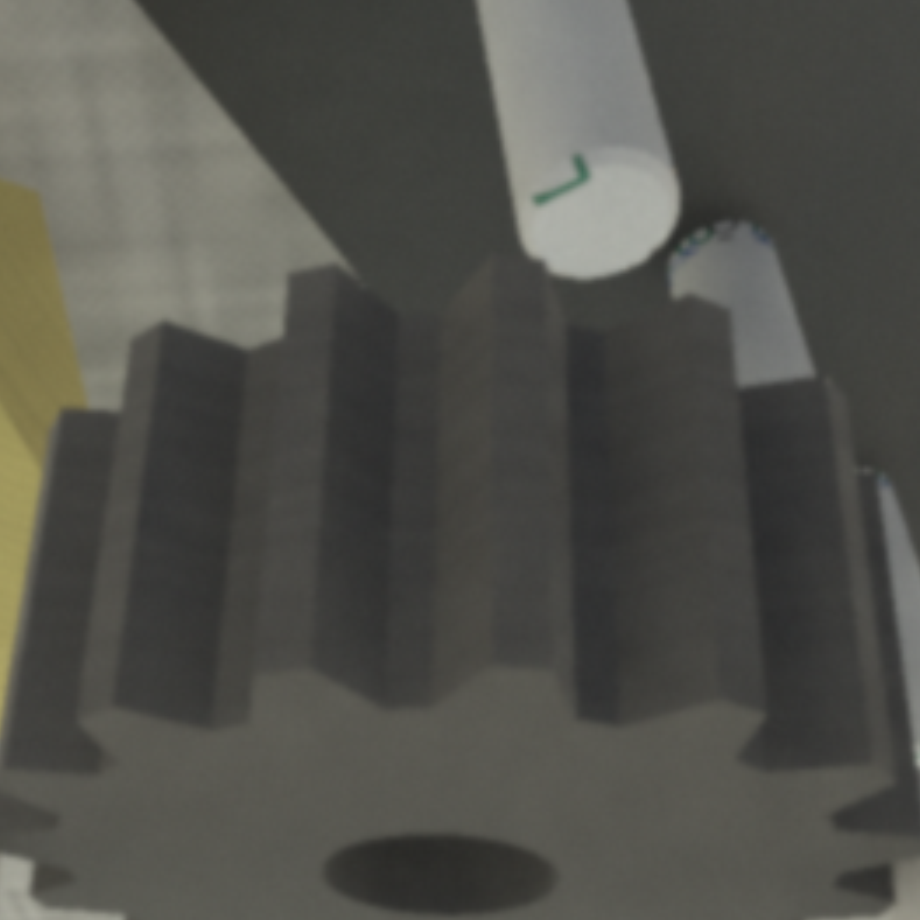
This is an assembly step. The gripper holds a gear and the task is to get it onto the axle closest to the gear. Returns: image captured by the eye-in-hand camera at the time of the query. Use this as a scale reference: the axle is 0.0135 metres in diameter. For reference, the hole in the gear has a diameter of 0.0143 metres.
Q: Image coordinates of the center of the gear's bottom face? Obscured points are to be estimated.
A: (445, 543)
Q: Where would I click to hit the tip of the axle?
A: (600, 222)
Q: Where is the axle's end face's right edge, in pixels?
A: (669, 207)
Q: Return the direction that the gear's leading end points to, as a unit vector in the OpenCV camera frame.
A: [0.06, -0.89, 0.45]
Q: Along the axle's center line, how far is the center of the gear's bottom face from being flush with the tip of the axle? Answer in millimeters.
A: 39 mm
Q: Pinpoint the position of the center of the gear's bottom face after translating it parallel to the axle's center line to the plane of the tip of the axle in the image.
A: (401, 176)
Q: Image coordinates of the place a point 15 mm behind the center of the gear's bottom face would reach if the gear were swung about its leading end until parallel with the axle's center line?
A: (468, 733)
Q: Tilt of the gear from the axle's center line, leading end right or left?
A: right
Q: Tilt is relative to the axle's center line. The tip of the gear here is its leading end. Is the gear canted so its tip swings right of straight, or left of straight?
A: Right
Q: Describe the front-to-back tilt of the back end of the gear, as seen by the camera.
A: Leaning away from the camera
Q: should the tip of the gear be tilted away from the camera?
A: yes
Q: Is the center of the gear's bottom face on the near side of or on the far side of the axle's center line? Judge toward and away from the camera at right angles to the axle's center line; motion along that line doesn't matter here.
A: near side
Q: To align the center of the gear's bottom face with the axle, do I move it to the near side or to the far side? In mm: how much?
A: far side, 9 mm
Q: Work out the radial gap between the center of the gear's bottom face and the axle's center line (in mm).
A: 18 mm
